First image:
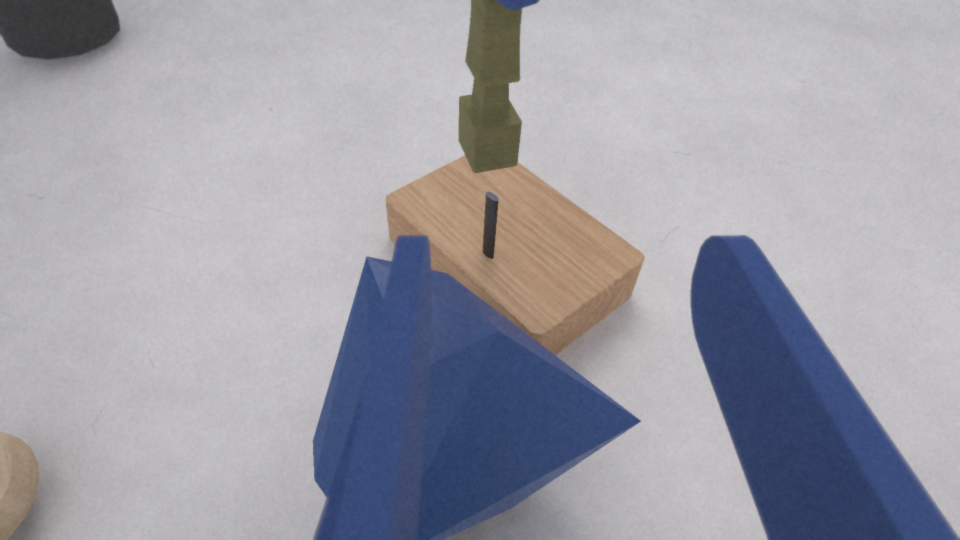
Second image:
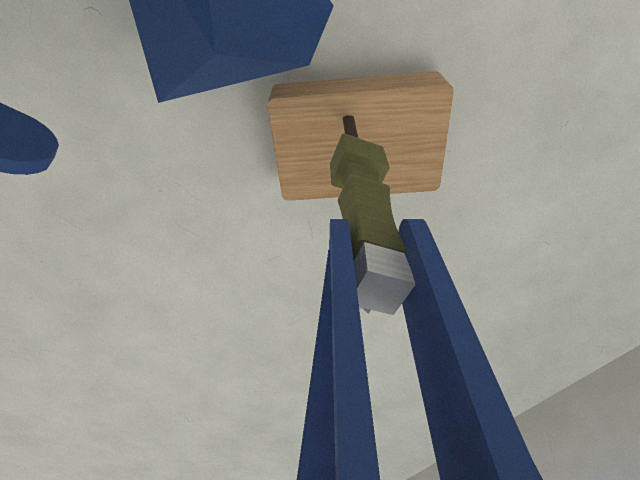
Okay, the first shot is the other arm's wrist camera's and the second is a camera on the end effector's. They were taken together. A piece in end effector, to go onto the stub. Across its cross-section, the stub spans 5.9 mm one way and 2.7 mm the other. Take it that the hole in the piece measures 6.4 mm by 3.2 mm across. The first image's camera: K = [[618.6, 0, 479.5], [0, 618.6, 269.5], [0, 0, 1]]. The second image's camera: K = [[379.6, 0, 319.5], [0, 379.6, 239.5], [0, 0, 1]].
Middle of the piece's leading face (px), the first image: (487, 152)
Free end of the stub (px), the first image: (492, 196)
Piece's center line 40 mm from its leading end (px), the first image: (494, 33)
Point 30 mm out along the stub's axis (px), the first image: (497, 123)
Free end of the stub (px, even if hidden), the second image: (352, 142)
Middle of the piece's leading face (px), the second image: (356, 155)
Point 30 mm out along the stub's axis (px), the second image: (358, 175)
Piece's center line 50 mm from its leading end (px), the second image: (370, 232)
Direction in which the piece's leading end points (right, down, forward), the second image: [-0.01, -0.62, 0.78]
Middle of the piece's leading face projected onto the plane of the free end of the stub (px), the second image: (352, 135)
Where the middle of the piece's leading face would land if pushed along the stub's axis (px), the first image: (484, 200)
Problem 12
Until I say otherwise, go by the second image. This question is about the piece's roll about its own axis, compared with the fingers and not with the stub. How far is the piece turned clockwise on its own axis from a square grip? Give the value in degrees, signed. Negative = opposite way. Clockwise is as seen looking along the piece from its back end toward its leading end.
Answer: 19
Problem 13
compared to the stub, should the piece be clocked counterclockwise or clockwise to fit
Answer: counterclockwise
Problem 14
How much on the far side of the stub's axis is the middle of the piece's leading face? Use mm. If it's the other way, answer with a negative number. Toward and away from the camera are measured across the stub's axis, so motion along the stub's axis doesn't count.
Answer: -3.4
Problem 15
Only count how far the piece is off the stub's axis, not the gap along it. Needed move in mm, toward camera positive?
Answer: -3.4 mm
